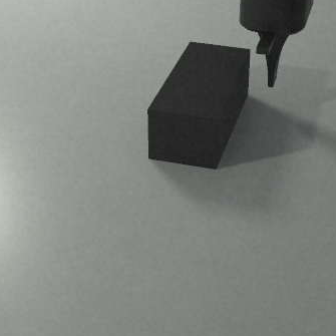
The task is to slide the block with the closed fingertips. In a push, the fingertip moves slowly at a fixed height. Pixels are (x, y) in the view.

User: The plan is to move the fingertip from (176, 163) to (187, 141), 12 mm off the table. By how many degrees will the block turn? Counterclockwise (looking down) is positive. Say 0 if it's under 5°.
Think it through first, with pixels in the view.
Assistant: In the view, it goes mostly up.
The center of mass is at (202, 101). Projected to the push's height, it's at (202, 111).
The push's line passes through the center of mass.
Pushing up, through the center of mass, slides it with almost no turn.
Answer: 0
